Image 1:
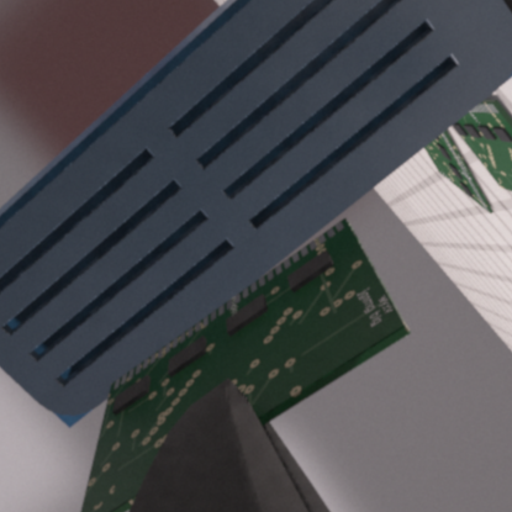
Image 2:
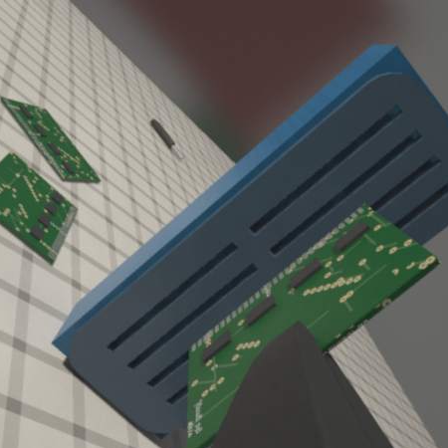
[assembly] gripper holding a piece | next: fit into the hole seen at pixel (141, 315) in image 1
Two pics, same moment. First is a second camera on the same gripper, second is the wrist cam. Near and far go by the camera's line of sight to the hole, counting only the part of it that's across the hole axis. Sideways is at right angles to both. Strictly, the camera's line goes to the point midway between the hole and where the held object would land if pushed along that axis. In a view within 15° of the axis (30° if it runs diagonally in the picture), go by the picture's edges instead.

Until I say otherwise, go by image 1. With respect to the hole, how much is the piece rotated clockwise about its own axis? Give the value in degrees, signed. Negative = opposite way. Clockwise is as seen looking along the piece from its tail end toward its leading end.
1
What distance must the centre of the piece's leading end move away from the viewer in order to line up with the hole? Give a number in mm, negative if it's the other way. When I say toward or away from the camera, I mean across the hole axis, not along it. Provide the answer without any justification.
18
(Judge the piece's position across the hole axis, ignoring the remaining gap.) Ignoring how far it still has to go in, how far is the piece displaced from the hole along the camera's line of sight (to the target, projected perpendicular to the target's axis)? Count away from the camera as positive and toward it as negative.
-18 mm
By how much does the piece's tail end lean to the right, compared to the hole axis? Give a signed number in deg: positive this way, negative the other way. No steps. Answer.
-5
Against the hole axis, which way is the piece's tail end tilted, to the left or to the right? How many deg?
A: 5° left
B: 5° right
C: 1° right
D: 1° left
A
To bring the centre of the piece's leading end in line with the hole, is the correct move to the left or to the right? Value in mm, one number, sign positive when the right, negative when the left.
-19
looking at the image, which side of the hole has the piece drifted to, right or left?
right
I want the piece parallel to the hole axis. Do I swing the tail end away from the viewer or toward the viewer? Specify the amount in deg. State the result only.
3° toward
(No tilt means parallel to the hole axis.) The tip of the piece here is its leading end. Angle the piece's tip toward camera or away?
away
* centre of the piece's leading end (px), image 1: (223, 308)
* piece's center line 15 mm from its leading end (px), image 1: (224, 344)
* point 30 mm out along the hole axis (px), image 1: (139, 367)
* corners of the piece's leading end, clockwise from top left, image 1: (114, 380), (340, 220), (345, 226), (119, 385)
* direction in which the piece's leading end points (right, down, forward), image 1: [0.07, -0.40, 0.92]
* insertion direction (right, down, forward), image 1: [0.00, -0.34, 0.94]
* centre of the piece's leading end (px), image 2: (276, 279)
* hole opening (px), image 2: (323, 172)
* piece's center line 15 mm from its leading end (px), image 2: (285, 301)
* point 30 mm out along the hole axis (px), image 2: (339, 197)
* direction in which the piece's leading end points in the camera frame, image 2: [-0.08, -0.28, 0.96]
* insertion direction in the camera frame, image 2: [0.00, -0.34, 0.94]
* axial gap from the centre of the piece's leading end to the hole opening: 41 mm
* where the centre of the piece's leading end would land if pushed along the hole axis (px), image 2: (268, 229)
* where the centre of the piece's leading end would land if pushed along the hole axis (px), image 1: (208, 246)
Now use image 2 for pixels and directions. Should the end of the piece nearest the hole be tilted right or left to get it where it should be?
right
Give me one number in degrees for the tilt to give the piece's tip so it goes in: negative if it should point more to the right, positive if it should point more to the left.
-5°
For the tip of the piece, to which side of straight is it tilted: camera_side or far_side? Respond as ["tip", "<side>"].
["tip", "far_side"]
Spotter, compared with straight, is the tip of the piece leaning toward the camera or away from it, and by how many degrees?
Away from the camera, 2°
